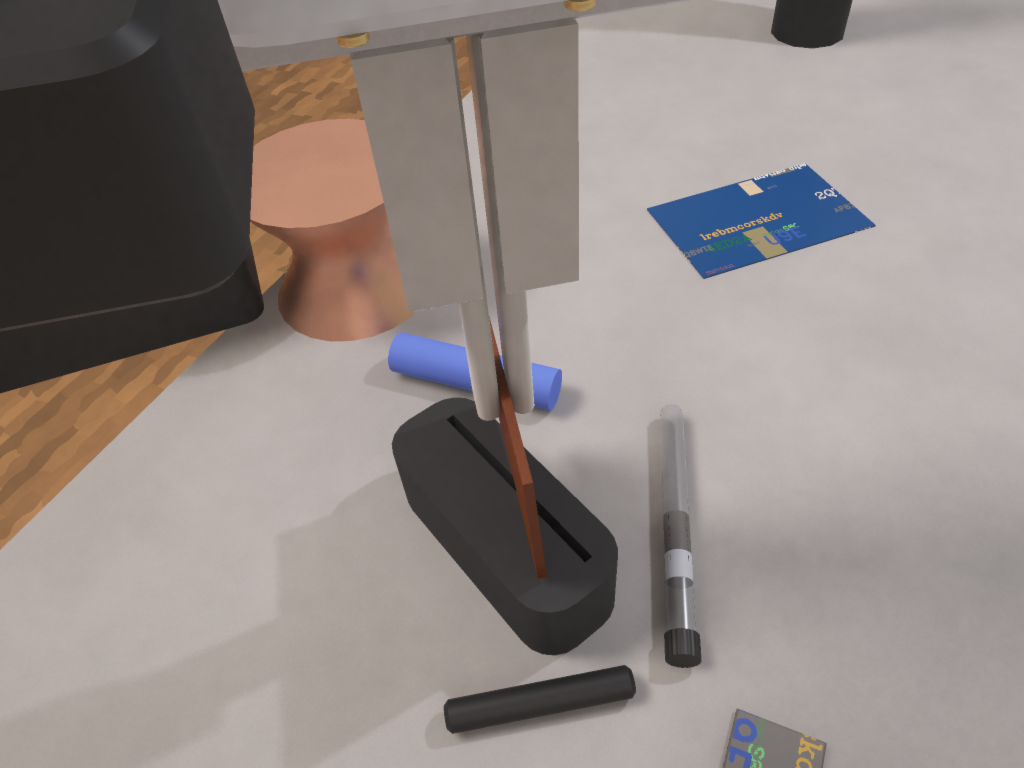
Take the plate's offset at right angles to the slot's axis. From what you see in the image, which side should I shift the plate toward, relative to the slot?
The left
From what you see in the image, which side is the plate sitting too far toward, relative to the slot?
The right
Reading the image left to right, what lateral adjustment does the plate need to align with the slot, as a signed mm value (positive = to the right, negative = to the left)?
-1.2 mm
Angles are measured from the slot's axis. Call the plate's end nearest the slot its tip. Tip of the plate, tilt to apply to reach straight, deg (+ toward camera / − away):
1.5°
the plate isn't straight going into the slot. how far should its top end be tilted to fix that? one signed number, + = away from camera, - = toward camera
+1.5°
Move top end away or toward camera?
away
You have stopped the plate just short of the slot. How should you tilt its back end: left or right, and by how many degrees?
Right, 1.9°
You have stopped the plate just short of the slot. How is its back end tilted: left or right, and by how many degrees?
Left, 1.9°
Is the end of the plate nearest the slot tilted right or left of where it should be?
right
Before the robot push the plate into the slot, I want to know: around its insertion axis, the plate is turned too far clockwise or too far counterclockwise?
Too far clockwise
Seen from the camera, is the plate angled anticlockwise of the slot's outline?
No
